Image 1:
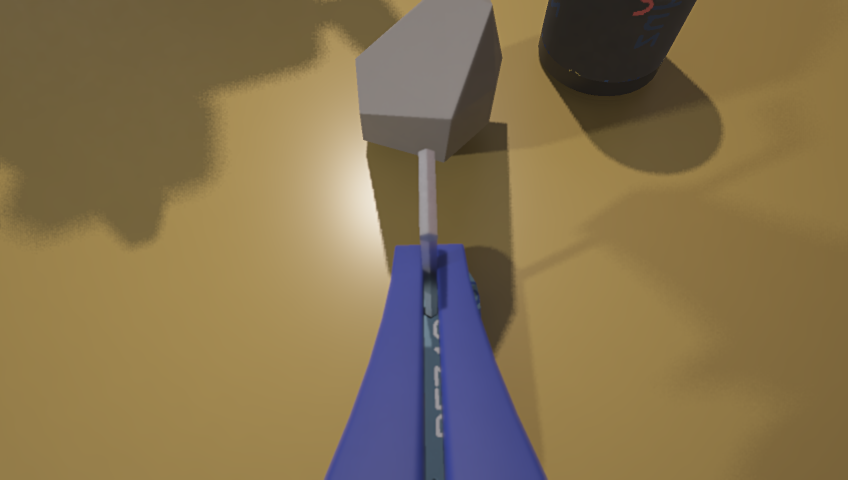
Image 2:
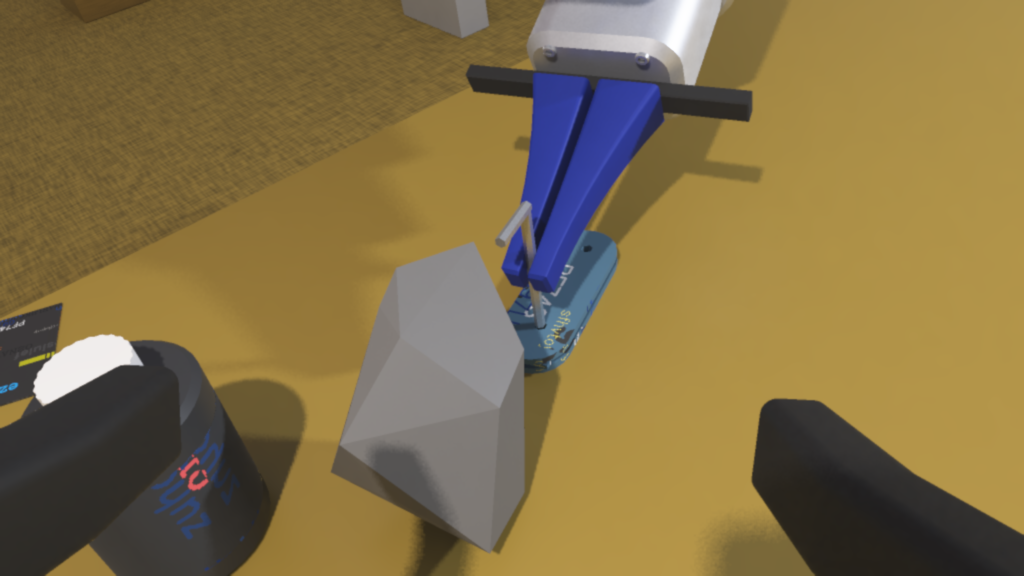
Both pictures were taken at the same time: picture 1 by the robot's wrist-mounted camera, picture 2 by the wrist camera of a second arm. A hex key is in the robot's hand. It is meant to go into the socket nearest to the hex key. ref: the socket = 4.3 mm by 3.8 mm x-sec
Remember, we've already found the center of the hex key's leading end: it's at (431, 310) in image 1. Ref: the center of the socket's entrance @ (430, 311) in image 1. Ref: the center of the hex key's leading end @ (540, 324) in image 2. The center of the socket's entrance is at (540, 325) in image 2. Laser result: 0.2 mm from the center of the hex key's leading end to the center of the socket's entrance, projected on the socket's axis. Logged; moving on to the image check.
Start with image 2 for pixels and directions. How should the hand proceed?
It's lined up and straight, so slide it straight in.
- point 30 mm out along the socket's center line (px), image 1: (429, 270)
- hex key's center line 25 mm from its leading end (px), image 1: (430, 278)
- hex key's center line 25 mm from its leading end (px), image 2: (532, 270)
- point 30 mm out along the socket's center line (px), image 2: (531, 259)
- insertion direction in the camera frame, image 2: [0.13, 0.74, 0.66]
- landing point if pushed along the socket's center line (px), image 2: (540, 325)
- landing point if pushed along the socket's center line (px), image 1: (431, 311)
